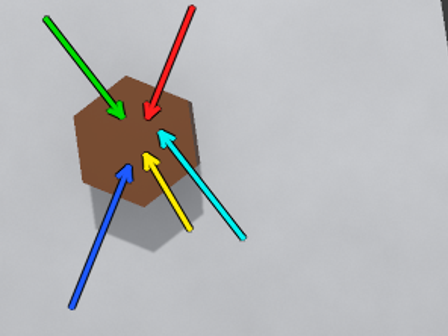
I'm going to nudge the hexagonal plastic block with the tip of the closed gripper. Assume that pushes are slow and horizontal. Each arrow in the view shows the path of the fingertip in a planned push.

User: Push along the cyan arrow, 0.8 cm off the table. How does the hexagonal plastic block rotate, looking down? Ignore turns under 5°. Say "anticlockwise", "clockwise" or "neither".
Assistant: anticlockwise
